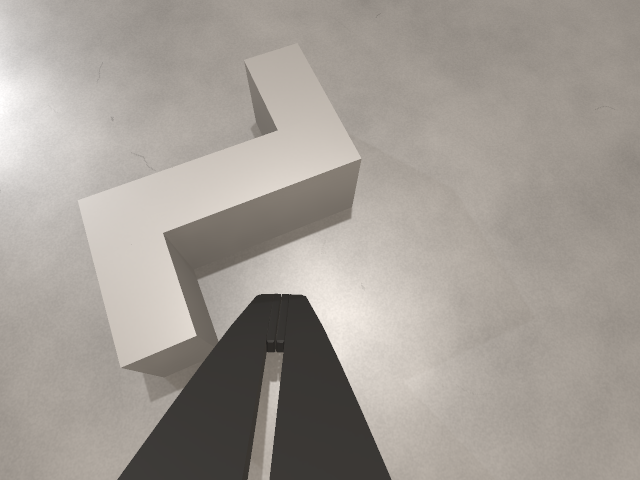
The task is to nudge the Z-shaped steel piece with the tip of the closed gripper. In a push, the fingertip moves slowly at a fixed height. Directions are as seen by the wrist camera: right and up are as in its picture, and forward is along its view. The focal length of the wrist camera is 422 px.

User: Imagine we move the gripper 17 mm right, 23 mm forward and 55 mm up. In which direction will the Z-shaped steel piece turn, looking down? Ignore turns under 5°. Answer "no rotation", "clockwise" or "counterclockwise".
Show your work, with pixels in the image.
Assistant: The push goes from (281, 298) to (335, 136).
In the image, it goes mostly up.
The center of mass is at (233, 204).
The push's line passes right of the center of mass.
Pushing up, right of the center of mass, turns it counterclockwise.
Answer: counterclockwise

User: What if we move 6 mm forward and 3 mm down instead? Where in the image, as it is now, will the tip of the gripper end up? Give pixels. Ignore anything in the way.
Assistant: (283, 304)

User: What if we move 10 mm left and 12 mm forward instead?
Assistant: (255, 293)
